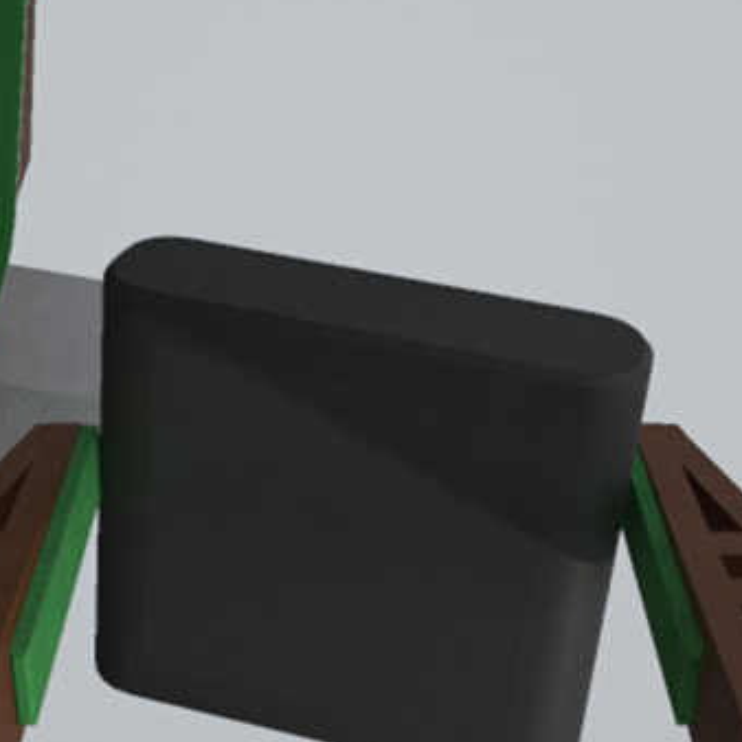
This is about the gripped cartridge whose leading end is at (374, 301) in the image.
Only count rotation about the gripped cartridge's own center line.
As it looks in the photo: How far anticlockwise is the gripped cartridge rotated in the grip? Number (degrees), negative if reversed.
-13.7
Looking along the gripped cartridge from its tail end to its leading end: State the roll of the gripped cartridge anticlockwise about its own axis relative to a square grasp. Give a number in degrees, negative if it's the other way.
+13.7
